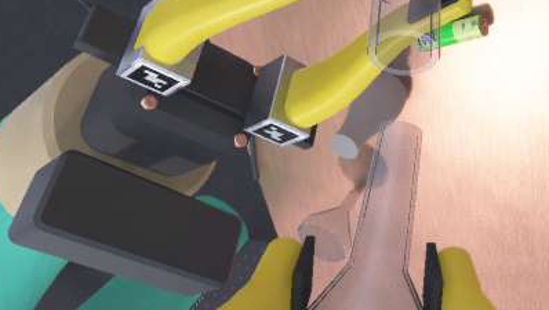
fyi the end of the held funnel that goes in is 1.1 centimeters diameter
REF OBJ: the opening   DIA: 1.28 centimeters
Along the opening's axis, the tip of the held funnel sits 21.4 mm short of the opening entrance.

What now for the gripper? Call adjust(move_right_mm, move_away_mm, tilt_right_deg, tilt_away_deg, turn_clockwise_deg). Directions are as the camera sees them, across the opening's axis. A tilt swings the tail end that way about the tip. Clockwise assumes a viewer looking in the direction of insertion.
adjust(-0.3, 2.2, 6, -9, 0)
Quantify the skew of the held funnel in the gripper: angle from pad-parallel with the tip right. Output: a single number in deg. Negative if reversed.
+6
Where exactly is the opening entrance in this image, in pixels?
(403, 53)
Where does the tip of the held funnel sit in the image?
(401, 129)
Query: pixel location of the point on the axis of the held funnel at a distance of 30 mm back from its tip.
(375, 282)
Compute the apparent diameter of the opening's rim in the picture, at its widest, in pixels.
57 px
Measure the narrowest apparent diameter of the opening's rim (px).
35 px
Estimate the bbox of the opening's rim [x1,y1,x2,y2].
[375, 35, 431, 70]
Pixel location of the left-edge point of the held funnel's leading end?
(379, 126)
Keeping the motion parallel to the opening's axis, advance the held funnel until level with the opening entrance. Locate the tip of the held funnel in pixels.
(405, 47)
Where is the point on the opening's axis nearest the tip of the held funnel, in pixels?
(399, 135)
